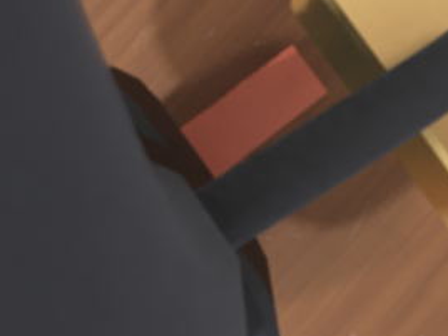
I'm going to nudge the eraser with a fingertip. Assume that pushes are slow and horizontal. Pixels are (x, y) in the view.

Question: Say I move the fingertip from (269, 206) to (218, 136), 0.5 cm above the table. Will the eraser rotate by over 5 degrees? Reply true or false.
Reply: true

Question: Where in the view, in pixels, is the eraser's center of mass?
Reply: (251, 111)

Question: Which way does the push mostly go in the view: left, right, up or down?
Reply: up
